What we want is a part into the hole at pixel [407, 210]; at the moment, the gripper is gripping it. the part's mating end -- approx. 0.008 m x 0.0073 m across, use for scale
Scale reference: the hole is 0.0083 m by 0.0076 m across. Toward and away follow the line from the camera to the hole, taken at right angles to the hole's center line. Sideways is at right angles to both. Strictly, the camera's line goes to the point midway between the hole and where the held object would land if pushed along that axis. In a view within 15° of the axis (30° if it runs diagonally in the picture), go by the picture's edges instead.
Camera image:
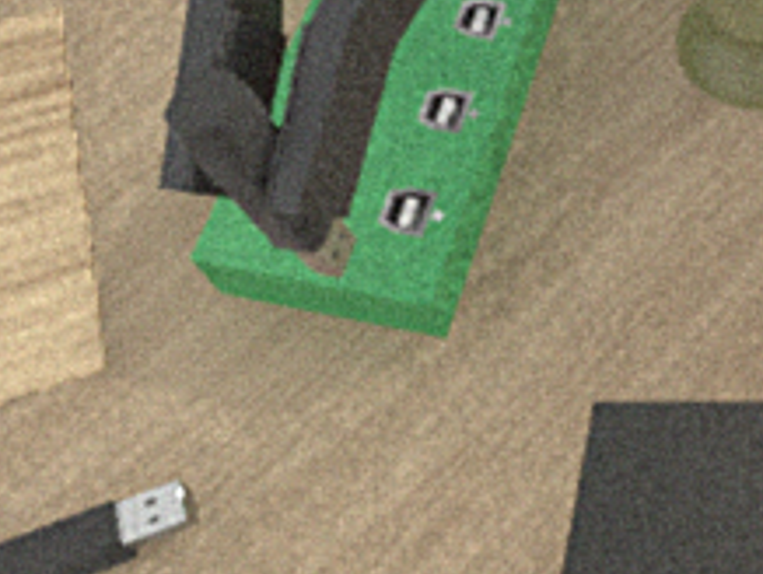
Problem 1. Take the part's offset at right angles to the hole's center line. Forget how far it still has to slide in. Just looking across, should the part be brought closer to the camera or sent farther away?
farther away
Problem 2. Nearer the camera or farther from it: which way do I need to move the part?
Farther from it.
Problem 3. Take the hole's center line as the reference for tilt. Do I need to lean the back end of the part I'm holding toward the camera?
Yes.
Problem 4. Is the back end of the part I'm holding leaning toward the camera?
No.
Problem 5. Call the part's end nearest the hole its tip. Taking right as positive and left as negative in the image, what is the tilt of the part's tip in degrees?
4°
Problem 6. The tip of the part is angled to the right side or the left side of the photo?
It is angled to the right side.
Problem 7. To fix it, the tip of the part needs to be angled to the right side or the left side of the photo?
It needs to be angled to the left side.
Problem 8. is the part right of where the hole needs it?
no
